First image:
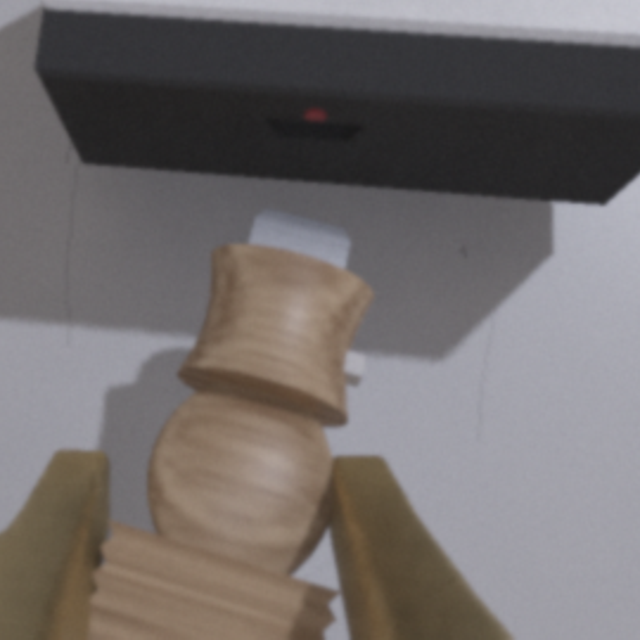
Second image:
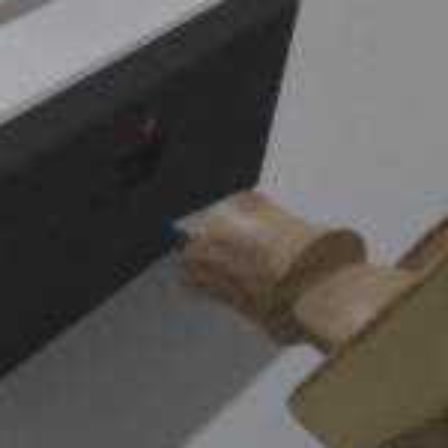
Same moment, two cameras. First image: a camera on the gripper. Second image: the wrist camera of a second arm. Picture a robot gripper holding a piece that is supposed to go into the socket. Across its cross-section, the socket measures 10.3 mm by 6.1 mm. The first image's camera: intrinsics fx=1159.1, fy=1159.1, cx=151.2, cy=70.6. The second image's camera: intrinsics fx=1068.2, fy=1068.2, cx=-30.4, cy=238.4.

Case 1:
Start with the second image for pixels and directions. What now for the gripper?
Swing the piece's back end 2° down in the image and 14° away from the camera, pivoting on its tip. Twist it 2° counterclockwise, as seen from its back end. Shift the piece 4 mm up in the image and 3 mm toward the camera. Then slide it straight in.
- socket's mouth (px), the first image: [312, 132]
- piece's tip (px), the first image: [303, 227]
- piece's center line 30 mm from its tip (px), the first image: [229, 527]
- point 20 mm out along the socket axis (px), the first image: [300, 332]
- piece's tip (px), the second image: [194, 229]
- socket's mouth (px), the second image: [140, 168]
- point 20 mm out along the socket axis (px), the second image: [285, 240]
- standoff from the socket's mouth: 9 mm
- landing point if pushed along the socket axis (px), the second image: [135, 198]
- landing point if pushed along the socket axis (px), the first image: [308, 144]
